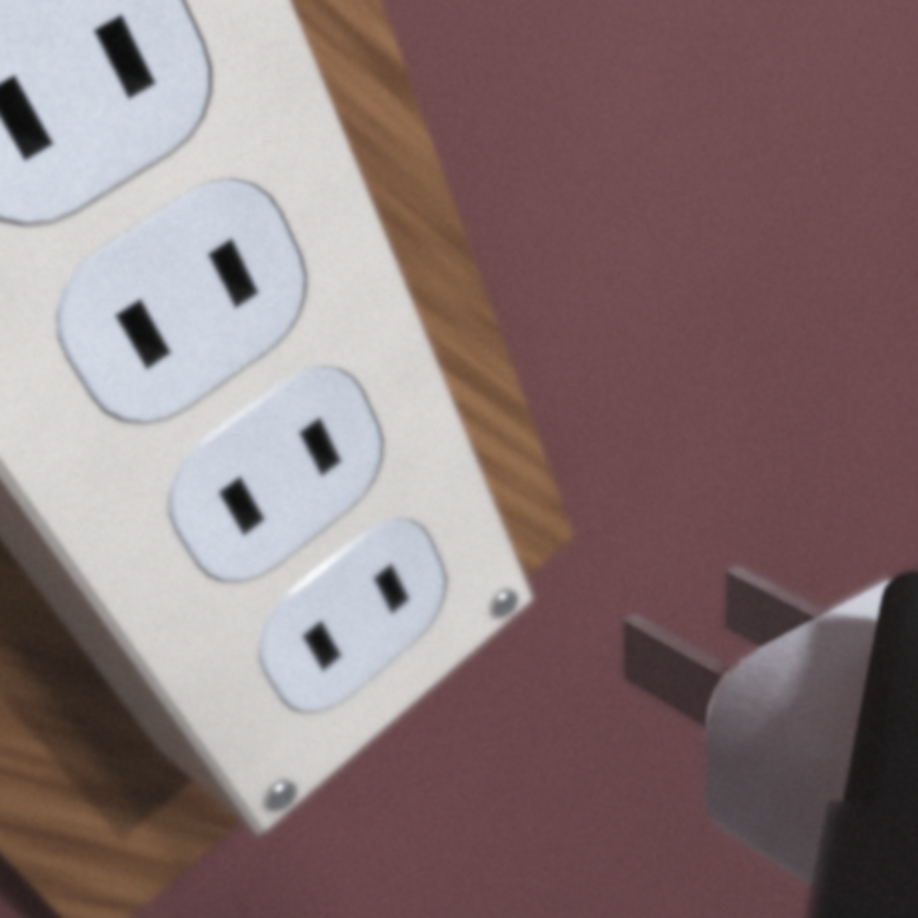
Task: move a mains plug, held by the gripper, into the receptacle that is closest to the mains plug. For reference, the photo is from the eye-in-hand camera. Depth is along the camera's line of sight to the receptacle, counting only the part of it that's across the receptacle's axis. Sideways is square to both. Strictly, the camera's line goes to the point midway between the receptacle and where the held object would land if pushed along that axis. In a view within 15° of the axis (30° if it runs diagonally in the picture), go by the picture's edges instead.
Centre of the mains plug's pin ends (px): [679, 619]
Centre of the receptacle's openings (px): [189, 303]
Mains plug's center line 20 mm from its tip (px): [838, 708]
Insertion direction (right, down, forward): [-0.76, -0.43, 0.48]

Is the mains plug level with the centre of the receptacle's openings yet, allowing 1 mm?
No
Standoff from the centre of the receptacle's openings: 80.8 mm
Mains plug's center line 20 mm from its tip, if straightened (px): [842, 722]
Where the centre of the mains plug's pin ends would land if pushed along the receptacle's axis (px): [185, 306]

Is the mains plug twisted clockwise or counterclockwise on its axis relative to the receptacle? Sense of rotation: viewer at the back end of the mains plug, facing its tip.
Clockwise

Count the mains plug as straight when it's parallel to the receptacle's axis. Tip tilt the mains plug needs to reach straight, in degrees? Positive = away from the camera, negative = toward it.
-5°

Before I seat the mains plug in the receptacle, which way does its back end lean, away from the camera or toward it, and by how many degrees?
Toward the camera, by 5 degrees.
